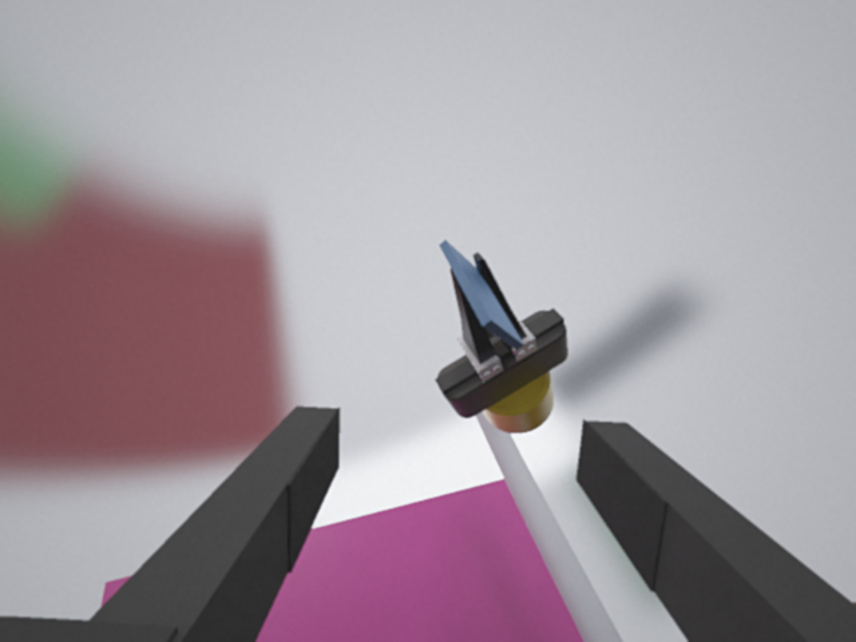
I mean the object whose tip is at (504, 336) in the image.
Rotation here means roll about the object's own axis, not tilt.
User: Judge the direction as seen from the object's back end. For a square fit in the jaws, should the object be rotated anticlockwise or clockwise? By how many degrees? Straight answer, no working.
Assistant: 20 deg anticlockwise
